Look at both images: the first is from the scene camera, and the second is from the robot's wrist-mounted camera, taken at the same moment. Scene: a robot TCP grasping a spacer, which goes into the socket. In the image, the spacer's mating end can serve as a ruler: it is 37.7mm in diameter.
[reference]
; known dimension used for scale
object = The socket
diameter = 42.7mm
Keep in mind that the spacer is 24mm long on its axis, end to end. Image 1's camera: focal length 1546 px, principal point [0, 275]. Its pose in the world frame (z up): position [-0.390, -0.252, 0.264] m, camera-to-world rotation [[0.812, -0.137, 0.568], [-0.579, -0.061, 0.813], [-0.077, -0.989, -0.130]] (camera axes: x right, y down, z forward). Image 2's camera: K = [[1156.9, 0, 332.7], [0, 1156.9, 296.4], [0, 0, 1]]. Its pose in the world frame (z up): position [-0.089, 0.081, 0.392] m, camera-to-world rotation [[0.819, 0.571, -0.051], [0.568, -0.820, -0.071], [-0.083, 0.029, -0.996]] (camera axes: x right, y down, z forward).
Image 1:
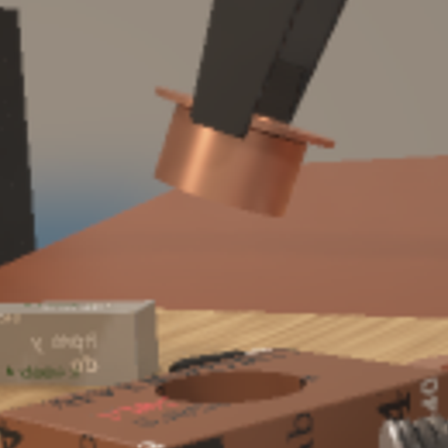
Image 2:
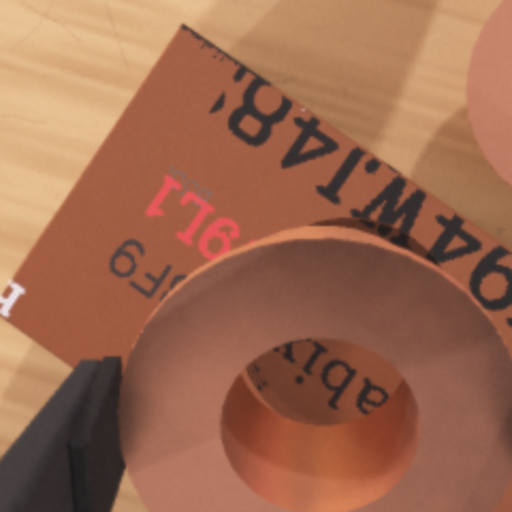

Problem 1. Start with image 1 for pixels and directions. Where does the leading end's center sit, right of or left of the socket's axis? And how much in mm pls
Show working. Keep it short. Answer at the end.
Leading end at [218, 196], socket at [230, 386]
Gap along the axis ≈ 53.9 mm
Pushed straight in, it lands at [229, 386]
Its miss has a component of 0.6 px left
Scale that way ≈ 3.59 px/mm
Offset = 0.6 / 3.59 = 0.2 mm
Final answer: Left, 0.2 mm
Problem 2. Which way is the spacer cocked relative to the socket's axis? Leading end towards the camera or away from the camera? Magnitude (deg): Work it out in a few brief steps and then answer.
If it were straight, the spacer would be seen about 85° from end-on
It's seen about 85° from end-on
Its tail end leans 85 - 85 = 0°
Final answer: 0°
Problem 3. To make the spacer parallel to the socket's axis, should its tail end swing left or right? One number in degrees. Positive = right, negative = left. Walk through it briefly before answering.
Leading end at [218, 196]
10 mm back along its center line: [229, 161]
If it were straight, that would be at [216, 160]
The difference has a component of 13.2 px right
At about 3.66 px/mm, that's 13.2 / 3.66 = 3.6 mm
Its tail end leans asin(3.6 / 10) = 21° that way, so its leading end points left
Final answer: -21
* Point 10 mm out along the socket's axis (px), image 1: [228, 351]
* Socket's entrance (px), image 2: [348, 328]
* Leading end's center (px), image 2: [322, 349]
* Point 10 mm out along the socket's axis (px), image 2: [344, 332]
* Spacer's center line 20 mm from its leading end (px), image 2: [320, 414]
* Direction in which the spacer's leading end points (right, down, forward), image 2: [0.00, -0.38, 0.92]
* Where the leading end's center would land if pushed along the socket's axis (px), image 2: [348, 328]
